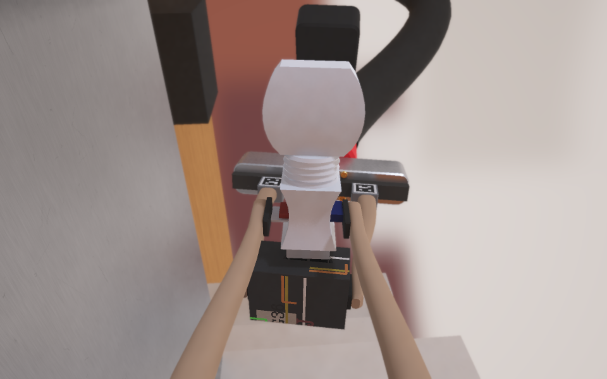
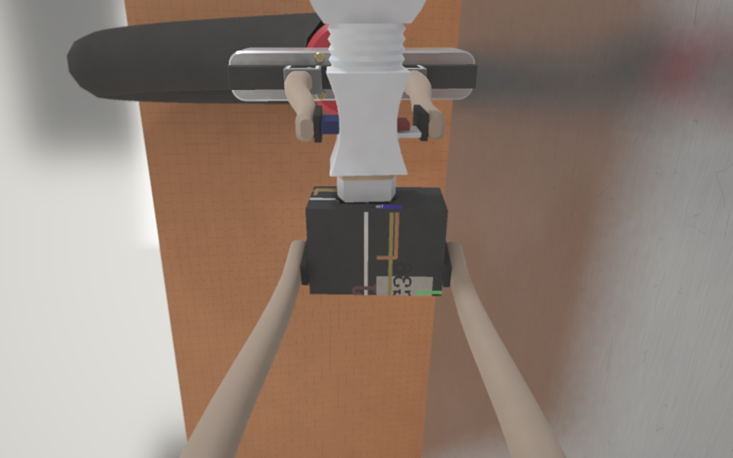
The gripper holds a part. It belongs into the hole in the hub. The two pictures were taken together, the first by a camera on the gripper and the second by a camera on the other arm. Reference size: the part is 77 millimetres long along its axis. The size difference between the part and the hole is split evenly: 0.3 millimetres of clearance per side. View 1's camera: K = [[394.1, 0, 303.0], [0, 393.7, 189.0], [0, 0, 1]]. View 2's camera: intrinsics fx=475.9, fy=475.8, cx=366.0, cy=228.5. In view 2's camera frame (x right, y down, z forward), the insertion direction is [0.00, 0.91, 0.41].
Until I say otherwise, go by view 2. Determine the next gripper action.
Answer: Turn the part 5° clockwise, as seen from its back end. Then slide it straight in.
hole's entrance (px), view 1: (308, 255)
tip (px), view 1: (307, 254)
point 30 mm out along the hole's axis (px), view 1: (310, 193)
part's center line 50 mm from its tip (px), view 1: (312, 144)
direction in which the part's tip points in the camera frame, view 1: [-0.02, 0.85, 0.52]
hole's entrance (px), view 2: (366, 199)
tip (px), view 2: (367, 198)
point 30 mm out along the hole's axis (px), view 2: (366, 96)
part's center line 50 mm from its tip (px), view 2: (366, 14)
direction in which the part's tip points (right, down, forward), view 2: [0.00, 0.91, 0.41]
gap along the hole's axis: 0.0002 m
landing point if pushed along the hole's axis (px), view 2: (367, 199)
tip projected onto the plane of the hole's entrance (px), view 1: (307, 255)
